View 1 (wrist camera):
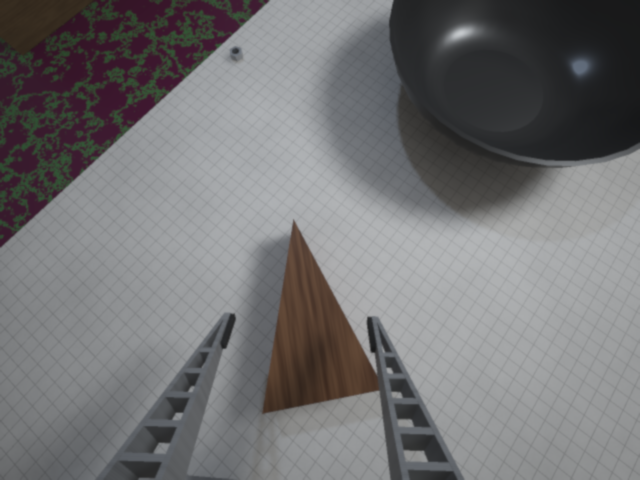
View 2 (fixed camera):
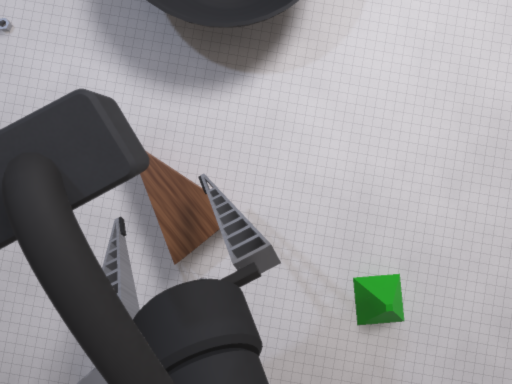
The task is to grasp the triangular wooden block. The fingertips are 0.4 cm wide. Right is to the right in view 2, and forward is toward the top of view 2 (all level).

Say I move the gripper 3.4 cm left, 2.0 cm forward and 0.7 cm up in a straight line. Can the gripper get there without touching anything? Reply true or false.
true
